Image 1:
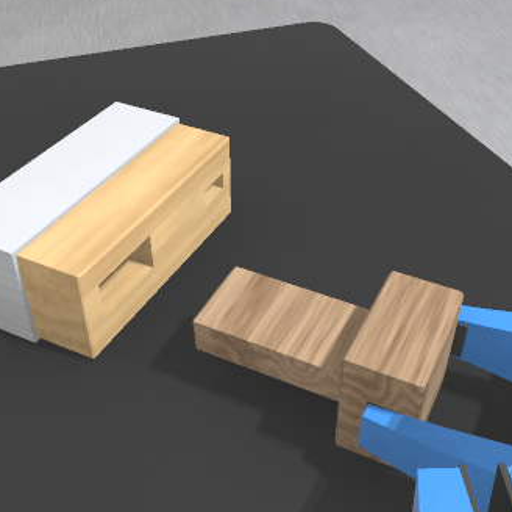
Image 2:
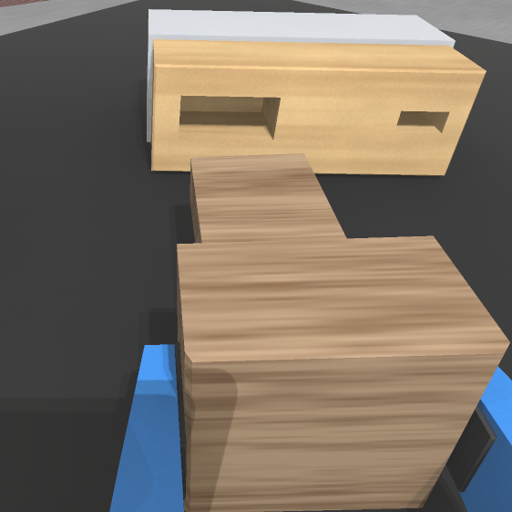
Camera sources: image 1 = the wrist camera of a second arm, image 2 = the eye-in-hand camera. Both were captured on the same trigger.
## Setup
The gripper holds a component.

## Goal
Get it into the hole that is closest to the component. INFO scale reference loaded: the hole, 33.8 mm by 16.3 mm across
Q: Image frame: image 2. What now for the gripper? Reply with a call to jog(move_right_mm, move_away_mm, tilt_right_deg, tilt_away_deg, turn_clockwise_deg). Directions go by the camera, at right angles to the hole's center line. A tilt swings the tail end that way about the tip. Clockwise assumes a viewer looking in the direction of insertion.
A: jog(0.0, 0.1, 0, 0, 3)

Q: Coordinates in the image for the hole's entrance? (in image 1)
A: (127, 275)

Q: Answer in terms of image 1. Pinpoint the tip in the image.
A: (213, 305)

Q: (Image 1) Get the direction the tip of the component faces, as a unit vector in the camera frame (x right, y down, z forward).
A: [-0.90, -0.30, 0.32]

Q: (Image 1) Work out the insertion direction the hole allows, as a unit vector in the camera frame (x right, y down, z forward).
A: [-0.90, -0.30, 0.32]

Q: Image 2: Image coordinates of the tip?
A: (244, 174)

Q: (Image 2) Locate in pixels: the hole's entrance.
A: (228, 118)

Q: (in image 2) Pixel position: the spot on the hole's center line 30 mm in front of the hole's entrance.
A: (240, 161)

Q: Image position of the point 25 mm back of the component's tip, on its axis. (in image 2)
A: (259, 226)

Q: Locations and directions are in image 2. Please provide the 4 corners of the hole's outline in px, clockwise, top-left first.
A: (180, 95), (280, 97), (273, 140), (178, 139)

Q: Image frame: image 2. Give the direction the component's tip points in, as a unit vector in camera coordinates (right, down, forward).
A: [-0.01, -0.58, 0.81]

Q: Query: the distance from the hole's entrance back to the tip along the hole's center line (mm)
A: 38

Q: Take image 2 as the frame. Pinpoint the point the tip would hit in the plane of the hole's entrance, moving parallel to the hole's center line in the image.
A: (228, 118)

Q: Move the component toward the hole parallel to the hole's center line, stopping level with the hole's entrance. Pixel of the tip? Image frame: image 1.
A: (127, 275)

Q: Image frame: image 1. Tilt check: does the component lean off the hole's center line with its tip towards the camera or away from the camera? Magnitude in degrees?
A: 0°
